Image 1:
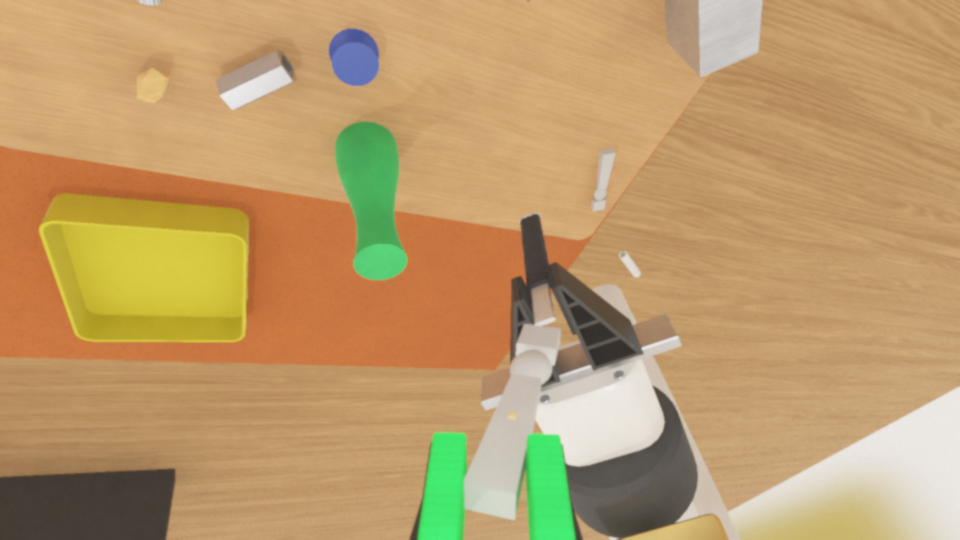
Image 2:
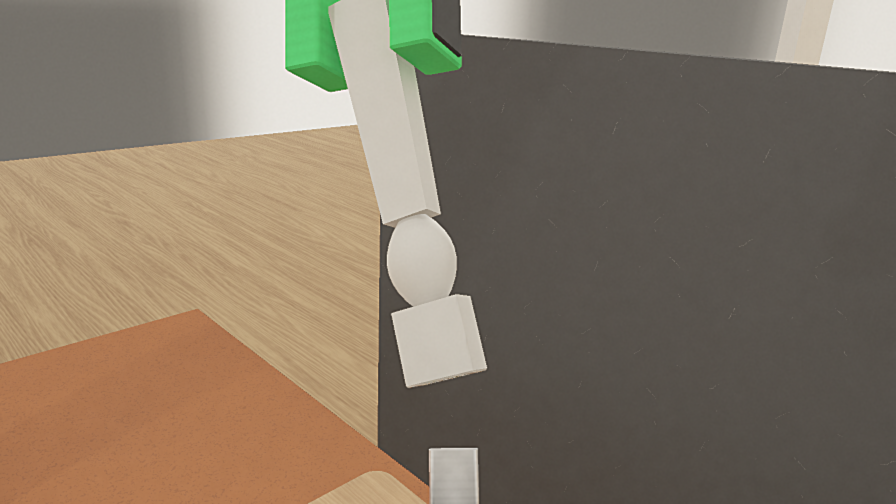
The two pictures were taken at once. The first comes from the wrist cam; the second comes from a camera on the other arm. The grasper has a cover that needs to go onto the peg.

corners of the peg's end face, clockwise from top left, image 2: [429, 448], [477, 447], [477, 450], [429, 450]
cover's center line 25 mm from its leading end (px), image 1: [528, 374]
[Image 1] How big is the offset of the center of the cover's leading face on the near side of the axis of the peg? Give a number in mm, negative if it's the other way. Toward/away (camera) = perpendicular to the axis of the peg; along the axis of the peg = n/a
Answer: 2.8
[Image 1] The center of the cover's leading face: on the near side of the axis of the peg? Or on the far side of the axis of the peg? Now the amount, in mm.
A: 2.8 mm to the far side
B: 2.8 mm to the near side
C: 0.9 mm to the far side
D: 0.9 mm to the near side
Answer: B
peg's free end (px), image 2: [453, 449]
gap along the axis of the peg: 11.3 mm
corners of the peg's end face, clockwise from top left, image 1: [534, 324], [554, 316], [555, 320], [535, 327]
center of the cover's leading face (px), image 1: [542, 333]
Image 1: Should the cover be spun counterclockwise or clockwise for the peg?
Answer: Counterclockwise
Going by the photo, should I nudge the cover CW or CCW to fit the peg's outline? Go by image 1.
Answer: Nudge it 24° CCW.
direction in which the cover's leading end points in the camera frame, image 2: [0.22, 0.95, -0.22]
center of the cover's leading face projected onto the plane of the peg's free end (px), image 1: [539, 316]
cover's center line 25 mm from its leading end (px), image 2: [417, 242]
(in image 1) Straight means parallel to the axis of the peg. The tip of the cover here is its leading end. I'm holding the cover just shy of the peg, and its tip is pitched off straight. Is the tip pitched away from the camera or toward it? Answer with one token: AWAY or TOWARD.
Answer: AWAY
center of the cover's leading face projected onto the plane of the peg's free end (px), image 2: [448, 445]
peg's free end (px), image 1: [544, 322]
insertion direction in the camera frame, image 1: [0.03, -0.46, 0.89]
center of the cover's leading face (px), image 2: [447, 379]
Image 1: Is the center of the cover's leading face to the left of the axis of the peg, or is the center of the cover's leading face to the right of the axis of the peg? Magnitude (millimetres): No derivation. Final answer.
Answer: 1.6 mm left
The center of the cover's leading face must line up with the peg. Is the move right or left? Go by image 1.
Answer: right
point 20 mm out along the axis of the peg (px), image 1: [549, 354]
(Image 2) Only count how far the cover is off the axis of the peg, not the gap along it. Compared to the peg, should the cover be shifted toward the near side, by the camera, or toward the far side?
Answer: Toward the near side, 3.1 mm.
